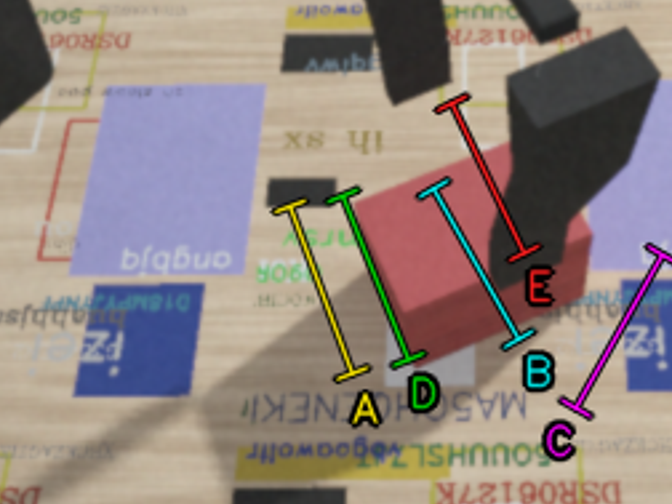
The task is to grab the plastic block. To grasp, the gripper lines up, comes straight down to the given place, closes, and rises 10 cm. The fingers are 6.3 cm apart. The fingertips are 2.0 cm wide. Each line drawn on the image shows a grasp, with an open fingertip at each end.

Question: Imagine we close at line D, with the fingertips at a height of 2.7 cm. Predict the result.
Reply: It's held firmly, and lifts cleanly.
